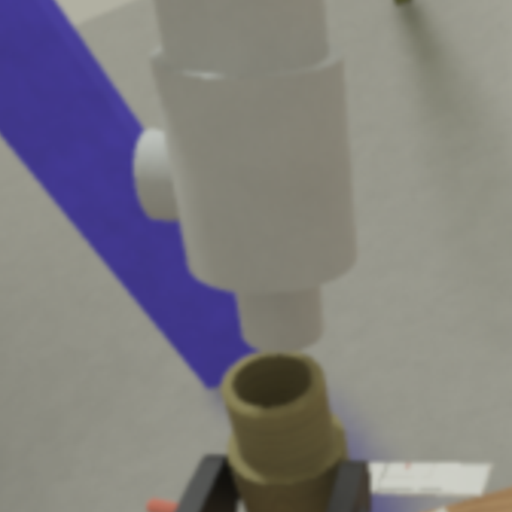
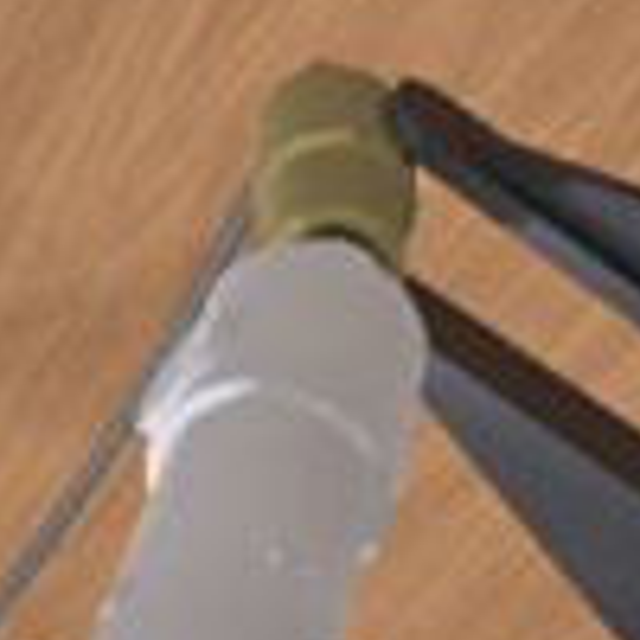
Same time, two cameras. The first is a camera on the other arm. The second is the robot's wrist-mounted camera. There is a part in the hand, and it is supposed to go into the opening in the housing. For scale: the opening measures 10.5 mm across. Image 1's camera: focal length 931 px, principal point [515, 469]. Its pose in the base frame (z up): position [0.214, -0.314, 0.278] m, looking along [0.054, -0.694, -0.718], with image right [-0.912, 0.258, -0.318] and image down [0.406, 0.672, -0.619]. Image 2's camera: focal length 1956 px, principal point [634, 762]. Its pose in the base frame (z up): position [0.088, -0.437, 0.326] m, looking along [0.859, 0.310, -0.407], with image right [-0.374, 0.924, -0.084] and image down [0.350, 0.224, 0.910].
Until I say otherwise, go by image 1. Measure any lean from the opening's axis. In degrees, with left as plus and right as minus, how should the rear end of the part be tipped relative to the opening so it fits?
+4°

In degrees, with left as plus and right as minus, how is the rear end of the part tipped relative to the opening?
-4°

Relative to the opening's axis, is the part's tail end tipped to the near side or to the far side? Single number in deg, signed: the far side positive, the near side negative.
10

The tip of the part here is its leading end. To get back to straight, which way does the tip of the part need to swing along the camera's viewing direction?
Away from the camera
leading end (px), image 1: [284, 333]
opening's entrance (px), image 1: [272, 380]
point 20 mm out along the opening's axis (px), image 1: [242, 251]
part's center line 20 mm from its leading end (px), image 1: [264, 179]
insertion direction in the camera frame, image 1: [-0.02, 0.68, 0.74]
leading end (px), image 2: [333, 286]
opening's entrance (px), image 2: [336, 271]
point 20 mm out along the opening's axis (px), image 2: [337, 402]
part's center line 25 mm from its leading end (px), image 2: [287, 431]
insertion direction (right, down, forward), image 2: [-0.10, -0.75, 0.65]
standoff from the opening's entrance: 6 mm
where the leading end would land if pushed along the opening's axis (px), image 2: [333, 246]
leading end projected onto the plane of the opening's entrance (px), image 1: [292, 371]

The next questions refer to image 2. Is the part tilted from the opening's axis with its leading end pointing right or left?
right

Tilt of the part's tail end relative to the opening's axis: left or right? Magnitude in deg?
left, 9°
